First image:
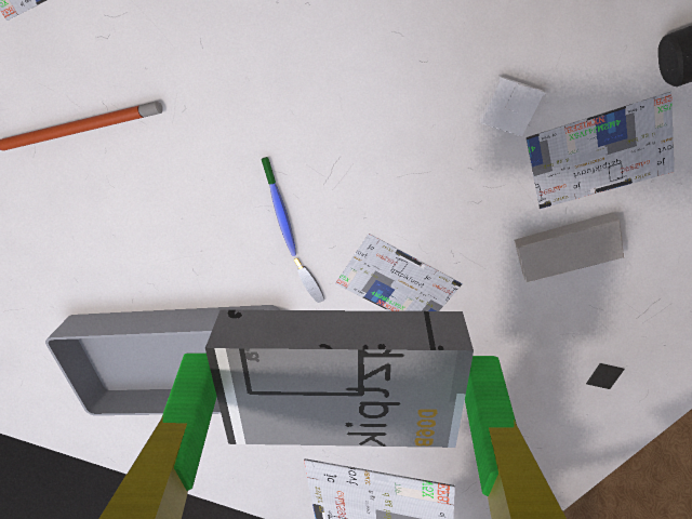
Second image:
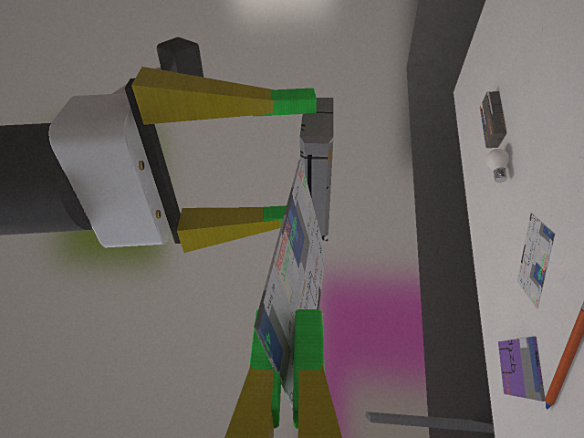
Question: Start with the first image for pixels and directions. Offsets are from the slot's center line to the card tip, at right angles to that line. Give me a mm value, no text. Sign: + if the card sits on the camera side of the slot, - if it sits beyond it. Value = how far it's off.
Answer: -2.9
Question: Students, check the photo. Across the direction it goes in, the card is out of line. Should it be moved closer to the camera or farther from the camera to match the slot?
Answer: Closer
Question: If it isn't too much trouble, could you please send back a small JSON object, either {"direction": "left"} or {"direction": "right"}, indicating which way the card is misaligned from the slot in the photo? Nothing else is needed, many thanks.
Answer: {"direction": "right"}
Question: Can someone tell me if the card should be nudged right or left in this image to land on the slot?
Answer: It should be nudged left.
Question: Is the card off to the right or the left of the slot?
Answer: It's off to the right.
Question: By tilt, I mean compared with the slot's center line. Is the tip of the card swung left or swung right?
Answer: It's swung left.
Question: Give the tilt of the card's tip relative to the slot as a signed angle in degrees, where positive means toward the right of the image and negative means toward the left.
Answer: -4°
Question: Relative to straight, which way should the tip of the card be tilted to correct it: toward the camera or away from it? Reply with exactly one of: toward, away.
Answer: toward
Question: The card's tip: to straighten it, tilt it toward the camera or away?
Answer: Toward, by 4°.
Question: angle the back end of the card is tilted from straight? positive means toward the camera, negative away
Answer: +4°
